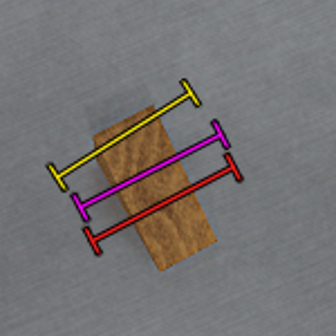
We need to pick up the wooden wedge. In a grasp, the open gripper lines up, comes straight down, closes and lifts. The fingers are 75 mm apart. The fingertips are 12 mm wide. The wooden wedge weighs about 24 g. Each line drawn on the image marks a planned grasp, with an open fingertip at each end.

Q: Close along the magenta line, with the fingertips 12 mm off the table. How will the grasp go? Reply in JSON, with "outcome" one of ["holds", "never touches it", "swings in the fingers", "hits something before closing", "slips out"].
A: {"outcome": "holds"}
